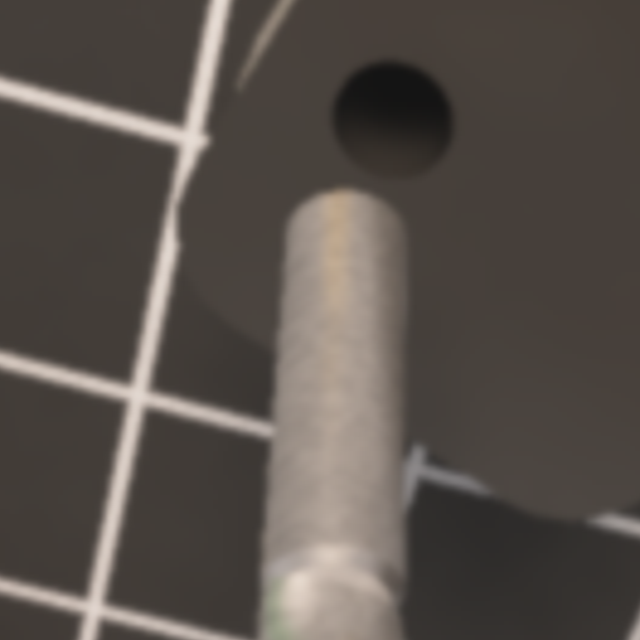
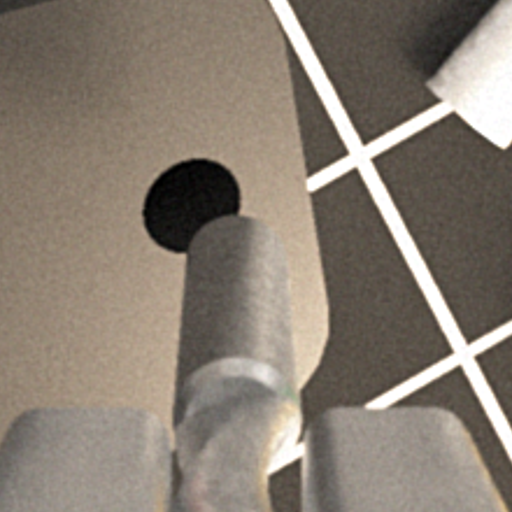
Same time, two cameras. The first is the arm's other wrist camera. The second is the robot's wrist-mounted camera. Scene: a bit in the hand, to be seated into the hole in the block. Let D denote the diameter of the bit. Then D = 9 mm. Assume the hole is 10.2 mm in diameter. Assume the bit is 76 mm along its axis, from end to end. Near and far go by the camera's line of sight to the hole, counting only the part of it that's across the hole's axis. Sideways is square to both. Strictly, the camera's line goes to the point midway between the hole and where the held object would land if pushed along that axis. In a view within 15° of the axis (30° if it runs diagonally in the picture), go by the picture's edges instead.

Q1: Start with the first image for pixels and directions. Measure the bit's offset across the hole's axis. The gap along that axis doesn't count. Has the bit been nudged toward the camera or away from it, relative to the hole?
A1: Away from it

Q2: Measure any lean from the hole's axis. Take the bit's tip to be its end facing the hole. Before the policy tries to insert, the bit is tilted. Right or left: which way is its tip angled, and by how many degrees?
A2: Left, 16 degrees

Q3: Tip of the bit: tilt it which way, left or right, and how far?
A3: 16° to the right

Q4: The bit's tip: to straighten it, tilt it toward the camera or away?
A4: Away, by 14°.

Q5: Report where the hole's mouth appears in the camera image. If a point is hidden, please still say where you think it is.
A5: [392, 121]

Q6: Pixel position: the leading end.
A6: [346, 229]

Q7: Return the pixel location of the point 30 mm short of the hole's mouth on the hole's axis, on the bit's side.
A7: [316, 268]

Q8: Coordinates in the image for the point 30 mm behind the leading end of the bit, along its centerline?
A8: [334, 546]

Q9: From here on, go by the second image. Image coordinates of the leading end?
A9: [236, 260]

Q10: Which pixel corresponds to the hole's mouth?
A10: [192, 206]

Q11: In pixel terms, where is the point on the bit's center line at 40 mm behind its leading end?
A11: [236, 461]

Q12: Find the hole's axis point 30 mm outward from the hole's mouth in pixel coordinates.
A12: [306, 354]

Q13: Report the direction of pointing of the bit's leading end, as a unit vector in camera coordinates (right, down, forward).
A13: [0.00, -0.20, 0.98]

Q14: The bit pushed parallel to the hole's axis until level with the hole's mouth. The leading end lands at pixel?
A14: [178, 186]

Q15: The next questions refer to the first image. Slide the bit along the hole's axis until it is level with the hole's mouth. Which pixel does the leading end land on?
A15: [385, 152]
